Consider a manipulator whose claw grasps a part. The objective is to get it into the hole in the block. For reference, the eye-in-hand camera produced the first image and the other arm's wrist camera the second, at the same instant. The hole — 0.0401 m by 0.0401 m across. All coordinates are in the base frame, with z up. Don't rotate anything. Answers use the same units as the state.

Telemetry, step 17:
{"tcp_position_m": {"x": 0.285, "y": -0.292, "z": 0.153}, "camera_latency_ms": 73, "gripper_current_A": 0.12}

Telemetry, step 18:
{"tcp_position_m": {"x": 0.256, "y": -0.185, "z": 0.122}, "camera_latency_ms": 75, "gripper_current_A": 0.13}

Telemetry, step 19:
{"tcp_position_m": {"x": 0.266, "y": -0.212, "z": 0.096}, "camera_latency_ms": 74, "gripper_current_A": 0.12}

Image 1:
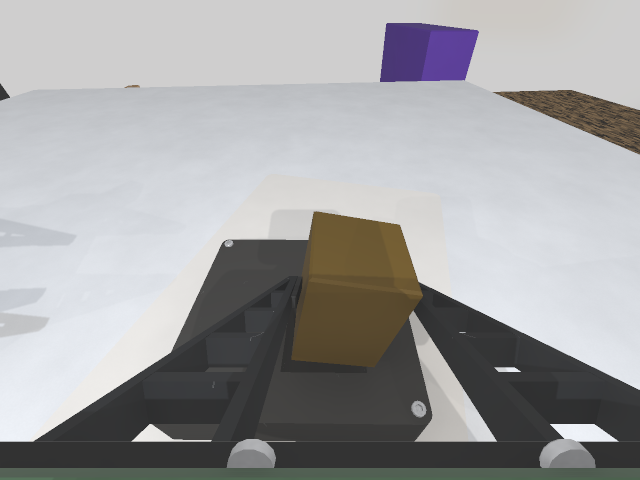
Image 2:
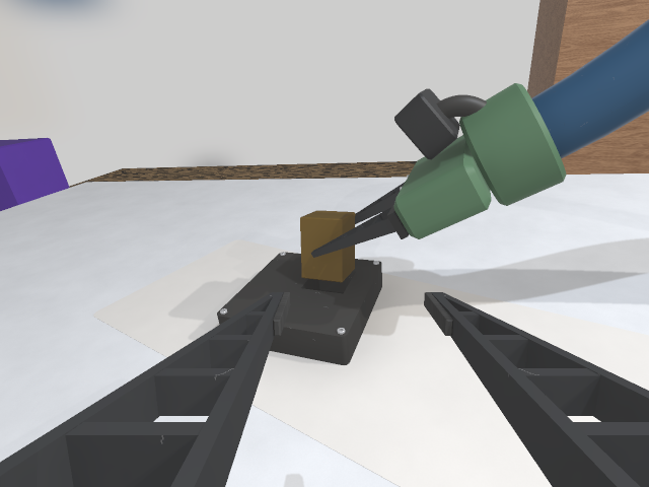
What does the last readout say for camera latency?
74 ms
